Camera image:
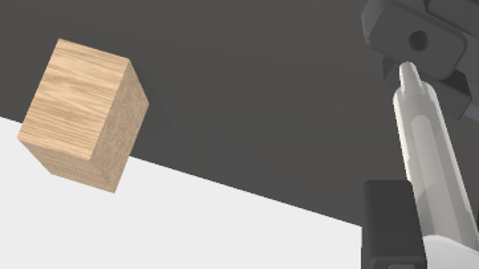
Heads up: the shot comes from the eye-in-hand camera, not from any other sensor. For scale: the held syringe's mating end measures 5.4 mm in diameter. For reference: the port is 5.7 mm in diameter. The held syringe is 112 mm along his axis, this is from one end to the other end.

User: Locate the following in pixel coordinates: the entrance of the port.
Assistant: (419, 41)
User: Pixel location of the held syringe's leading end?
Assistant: (407, 69)
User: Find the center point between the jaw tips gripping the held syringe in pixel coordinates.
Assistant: (442, 231)
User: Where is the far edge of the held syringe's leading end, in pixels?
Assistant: (409, 77)
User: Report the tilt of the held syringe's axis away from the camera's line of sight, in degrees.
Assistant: 21 degrees
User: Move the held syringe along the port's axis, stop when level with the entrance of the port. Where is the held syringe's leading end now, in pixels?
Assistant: (403, 53)
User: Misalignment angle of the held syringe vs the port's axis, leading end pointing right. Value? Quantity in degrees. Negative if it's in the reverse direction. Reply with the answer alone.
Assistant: 0
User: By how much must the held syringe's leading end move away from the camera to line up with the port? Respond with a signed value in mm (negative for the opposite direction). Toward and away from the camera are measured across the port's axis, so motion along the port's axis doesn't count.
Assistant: -2.1
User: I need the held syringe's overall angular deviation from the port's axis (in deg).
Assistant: 0 degrees
